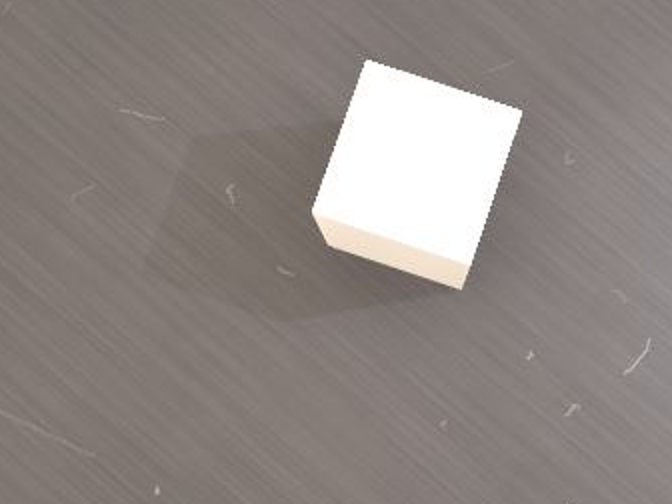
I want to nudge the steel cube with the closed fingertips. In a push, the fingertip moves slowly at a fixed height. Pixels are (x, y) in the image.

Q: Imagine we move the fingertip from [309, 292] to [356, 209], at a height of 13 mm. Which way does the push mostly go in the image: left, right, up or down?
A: up

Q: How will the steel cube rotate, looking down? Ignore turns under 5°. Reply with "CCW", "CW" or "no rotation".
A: CW
